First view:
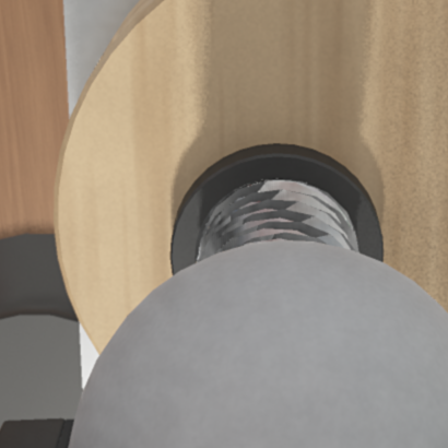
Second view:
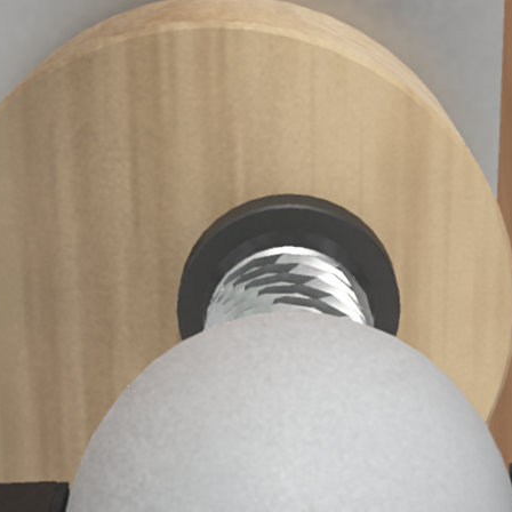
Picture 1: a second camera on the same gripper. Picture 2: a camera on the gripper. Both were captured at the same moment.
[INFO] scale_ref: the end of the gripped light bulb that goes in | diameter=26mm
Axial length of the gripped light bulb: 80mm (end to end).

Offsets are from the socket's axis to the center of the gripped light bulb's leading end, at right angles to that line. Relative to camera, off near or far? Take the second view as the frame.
Far

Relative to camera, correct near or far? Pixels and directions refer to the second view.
Near
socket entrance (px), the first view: (277, 256)
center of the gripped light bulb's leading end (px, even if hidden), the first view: (277, 249)
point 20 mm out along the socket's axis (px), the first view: (279, 315)
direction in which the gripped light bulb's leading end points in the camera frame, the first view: [-0.04, -0.22, 0.97]
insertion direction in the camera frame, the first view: [-0.03, -0.22, 0.98]
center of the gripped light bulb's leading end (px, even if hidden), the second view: (288, 319)
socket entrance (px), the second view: (289, 311)
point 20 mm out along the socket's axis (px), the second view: (290, 372)
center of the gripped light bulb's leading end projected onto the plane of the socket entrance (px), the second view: (288, 319)
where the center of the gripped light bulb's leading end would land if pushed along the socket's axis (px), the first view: (277, 249)

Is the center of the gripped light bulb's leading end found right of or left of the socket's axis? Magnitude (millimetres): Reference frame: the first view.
0 mm
